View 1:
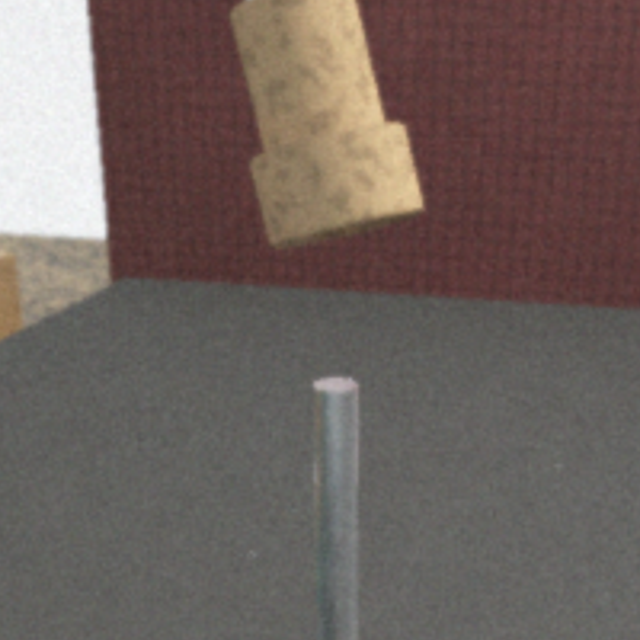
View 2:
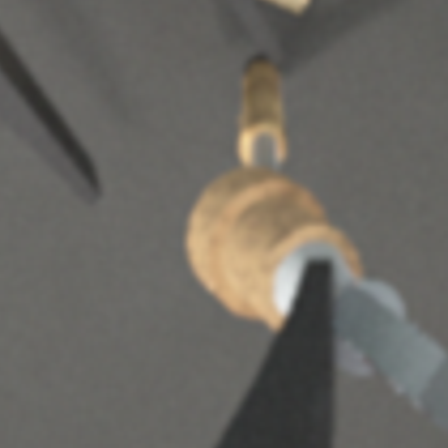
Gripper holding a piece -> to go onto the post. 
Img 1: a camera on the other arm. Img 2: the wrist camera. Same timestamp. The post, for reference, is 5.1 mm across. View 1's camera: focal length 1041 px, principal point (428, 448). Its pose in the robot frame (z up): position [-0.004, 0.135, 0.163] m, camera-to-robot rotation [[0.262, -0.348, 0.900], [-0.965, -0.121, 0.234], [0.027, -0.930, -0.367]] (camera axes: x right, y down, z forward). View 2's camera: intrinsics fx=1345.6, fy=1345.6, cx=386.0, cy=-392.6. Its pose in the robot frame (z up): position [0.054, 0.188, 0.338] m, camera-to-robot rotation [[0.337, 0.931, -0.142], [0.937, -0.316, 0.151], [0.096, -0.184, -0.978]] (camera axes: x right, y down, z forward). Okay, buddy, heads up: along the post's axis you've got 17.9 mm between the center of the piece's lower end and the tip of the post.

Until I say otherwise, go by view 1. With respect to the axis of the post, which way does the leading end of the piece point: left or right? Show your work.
Leading end at (348, 230)
20 mm back along its center line: (300, 37)
If it were straight, that would be at (347, 26)
The difference has a component of 48.6 px left
At about 9.99 px/mm, that's 48.6 / 9.99 = 4.9 mm
Its tail end leans asin(4.9 / 20) = 14° that way, so its leading end points right
=> right
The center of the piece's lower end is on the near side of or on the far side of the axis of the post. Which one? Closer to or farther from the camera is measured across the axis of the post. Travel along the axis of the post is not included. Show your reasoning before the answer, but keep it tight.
View 1: leading end at (348, 230), post at (335, 384)
View 2: leading end at (246, 230), post at (265, 203)
Let g be the gap along the axis, d the offset away from view 1's camera, and s the offset to the right in view 1
s ≈ 1.4 mm
In view 1 it looks 16.3 mm out along the axis: 0.95 g + 0.31 d = 16.3
In view 2 it looks 3.1 mm out along the axis: 0.23 g + 0.78 d + 0.58 s = 3.1
Solving: g = 17.9 mm, d = -2.4 mm
=> near side
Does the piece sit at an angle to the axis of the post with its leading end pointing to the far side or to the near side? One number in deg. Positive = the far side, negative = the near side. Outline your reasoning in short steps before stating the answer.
If it were straight, the piece would be seen about 80° from end-on
It's seen about 94° from end-on
Its tail end leans 94 - 80 = 14° to the far side, so its leading end points to the near side
=> -14
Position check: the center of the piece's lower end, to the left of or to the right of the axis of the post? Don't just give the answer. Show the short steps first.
Leading end at (348, 230), post at (335, 384)
Gap along the axis ≈ 17.9 mm
Pushed straight on, it lands at (348, 391)
Its miss has a component of 12.9 px right
Scale that way ≈ 8.88 px/mm
Offset = 12.9 / 8.88 = 1.5 mm
=> right
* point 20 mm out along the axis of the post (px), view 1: (334, 206)
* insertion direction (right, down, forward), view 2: [-0.10, 0.18, 0.98]
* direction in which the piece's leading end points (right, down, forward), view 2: [-0.42, 0.15, 0.89]
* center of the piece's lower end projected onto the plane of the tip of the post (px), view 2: (247, 197)
